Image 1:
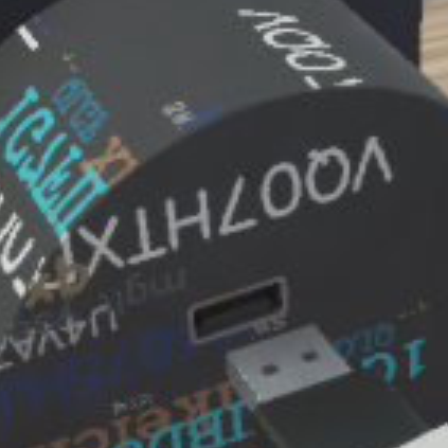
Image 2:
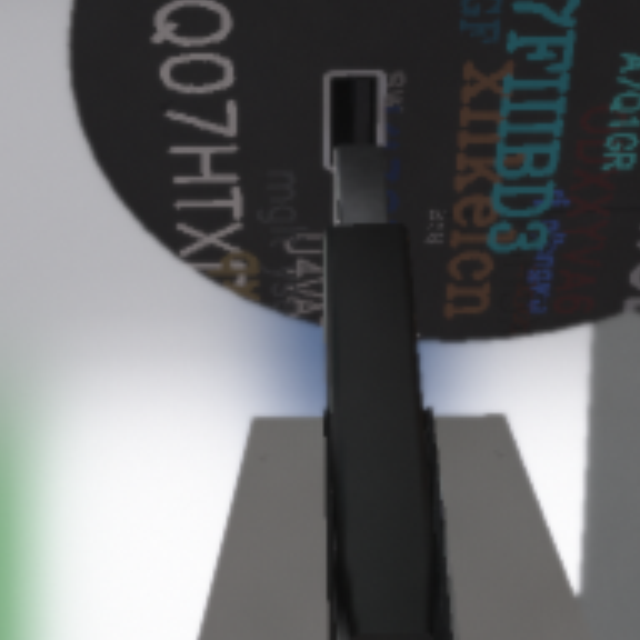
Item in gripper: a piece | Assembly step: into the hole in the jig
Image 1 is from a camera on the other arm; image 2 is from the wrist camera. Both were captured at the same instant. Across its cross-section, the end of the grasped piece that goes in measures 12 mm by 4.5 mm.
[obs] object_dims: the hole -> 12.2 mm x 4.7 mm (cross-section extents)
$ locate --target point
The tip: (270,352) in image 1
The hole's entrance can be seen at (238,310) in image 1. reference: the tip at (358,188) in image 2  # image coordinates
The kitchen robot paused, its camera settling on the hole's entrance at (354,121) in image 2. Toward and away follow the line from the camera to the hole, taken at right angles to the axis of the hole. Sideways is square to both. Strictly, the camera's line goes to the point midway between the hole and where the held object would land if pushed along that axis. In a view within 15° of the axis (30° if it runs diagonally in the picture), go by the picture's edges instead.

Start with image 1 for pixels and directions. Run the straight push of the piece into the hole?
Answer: Yes. It's lined up and straight, so guide it straight in.
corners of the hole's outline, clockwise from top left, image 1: (192,310), (280,280), (282,311), (195,340)
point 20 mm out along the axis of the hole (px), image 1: (307,399)
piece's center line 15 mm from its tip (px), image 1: (325,422)
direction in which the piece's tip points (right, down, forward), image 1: [-0.40, -0.65, 0.65]
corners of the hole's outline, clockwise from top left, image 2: (330,75), (378,74), (376,165), (330,166)
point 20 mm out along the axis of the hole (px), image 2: (363,268)
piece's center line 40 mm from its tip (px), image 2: (380,534)
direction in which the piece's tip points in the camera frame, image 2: [-0.02, -0.77, 0.64]
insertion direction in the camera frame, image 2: [-0.02, -0.76, 0.64]
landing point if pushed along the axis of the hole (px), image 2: (354,121)
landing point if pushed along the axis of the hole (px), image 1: (238,310)
